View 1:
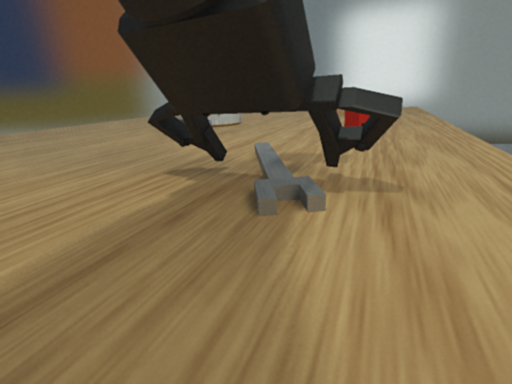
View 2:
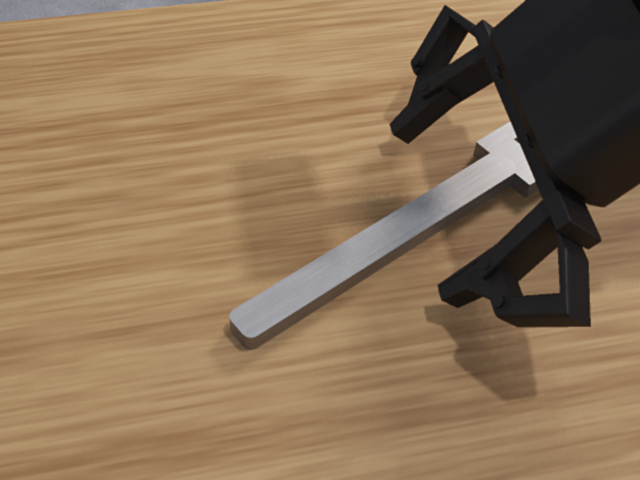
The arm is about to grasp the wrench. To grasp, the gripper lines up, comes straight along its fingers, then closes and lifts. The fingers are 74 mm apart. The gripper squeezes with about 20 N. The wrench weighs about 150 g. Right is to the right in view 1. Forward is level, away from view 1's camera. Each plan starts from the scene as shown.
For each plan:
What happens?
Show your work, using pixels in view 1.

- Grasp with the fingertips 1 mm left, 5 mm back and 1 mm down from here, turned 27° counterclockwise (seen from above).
Open fingertips: (214, 164) and (327, 157)
Their height above the table: 9 mm
Way in: clear.
The fingers overlap it by 3 mm from their tips.
Width at the pads: 12 mm
Once gripped, the pads press on it head-on.
Weight: about 150 g
Center of mass: (272, 167)
The pads can hold that.
Answer: It's held firmly, and lifts cleanly.

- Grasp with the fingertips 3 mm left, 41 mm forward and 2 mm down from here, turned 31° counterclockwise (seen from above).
Open fingertips: (219, 153) and (310, 147)
Their height above the table: 8 mm
Way in: clear.
The fingers overlap it by 4 mm from their tips.
Width at the pads: 12 mm
Once gripped, the pads press on it head-on.
Weight: about 150 g
Center of mass: (272, 167)
The pads can hold that.
Answer: It's held firmly, and lifts cleanly.

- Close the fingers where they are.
Open fingertips: (225, 156) and (327, 160)
Their height above the table: 9 mm
Way in: clear.
The fingers overlap it by 2 mm from their tips.
They meet a corner or a slope.
That's too steep for friction to hold.
Answer: It slips out of the fingers as they lift.

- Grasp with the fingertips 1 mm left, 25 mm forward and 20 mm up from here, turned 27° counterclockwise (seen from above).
Open fingertips: (217, 127) and (319, 121)
Their height above the table: 30 mm
Way in: clear.
Between the pads: nothing. They close 25 mm short of it.
Answer: The fingers miss it, and close on air.

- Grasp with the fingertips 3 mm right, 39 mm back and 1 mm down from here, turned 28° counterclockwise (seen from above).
Open fingertips: (214, 179) and (349, 170)
Their height above the table: 8 mm
Way in: clear.
The fingers overlap it by 4 mm from their tips.
Width at the pads: 28 mm
Once gripped, the pads press on it head-on.
Weight: about 150 g
Center of mass: (272, 167)
The pads can hold that.
Answer: It's held firmly, and lifts cleanly.
